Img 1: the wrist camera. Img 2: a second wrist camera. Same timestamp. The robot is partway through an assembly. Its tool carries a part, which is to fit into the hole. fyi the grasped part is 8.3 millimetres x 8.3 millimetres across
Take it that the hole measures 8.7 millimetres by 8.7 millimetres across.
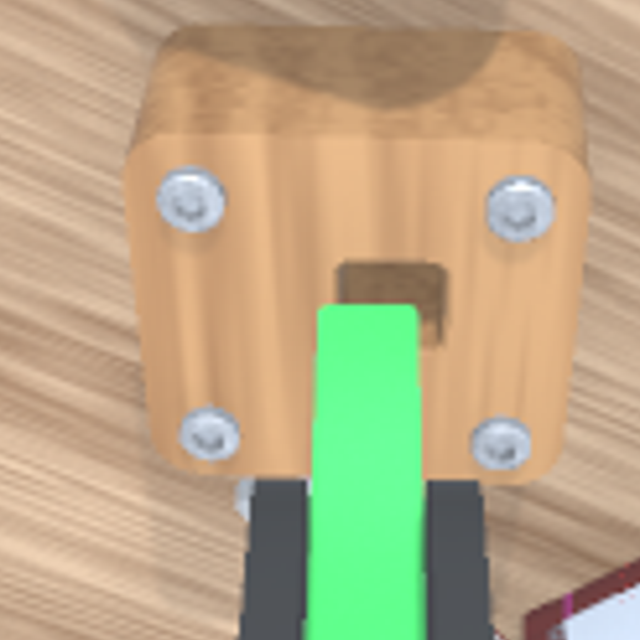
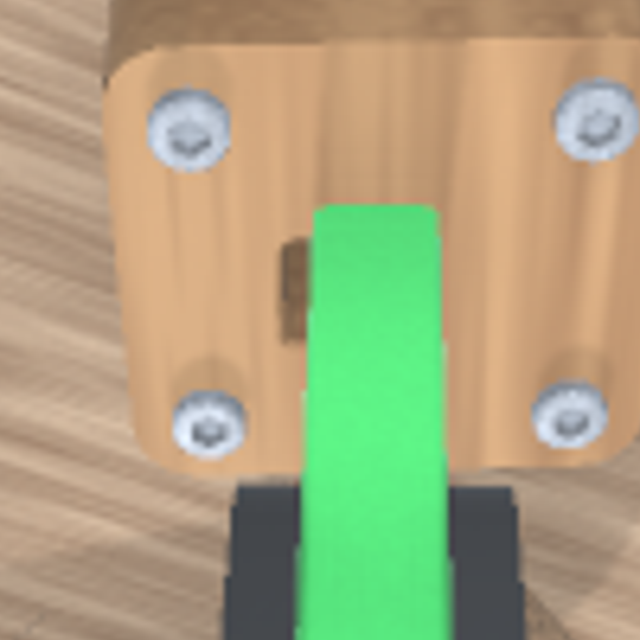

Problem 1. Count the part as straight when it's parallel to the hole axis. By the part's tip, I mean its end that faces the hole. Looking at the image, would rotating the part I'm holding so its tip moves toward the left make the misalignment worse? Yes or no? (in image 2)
No
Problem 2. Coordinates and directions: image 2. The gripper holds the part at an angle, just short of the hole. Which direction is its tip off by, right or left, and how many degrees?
Right, 2.6 degrees
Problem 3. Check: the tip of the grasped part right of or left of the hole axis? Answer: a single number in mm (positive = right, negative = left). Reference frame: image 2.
2.0
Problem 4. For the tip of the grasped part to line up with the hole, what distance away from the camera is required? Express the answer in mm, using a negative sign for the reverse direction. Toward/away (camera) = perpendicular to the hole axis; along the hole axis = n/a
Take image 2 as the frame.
3.3
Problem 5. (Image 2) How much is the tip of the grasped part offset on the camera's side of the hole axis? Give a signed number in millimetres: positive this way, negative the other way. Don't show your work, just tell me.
3.3
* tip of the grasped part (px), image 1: (367, 345)
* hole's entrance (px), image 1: (390, 309)
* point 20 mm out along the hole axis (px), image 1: (380, 469)
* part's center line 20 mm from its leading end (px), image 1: (366, 506)
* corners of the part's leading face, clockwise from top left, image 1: (317, 304), (418, 305), (416, 383), (318, 383)
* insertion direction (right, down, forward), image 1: [0.06, -0.72, 0.69]
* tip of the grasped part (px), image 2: (375, 258)
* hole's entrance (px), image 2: (347, 295)
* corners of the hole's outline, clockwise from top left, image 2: (281, 243), (413, 240), (411, 344), (284, 348)
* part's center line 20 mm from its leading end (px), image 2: (374, 458)
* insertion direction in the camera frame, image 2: [-0.03, -0.72, 0.69]
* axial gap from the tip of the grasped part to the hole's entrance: 0.5 mm
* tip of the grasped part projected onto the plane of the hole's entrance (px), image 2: (375, 253)
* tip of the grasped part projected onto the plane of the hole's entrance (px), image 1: (367, 341)
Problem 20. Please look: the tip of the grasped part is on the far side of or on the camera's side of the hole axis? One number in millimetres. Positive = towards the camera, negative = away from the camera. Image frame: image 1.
-3.4
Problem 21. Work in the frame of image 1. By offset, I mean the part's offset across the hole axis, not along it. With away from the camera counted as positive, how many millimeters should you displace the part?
-3.4 mm
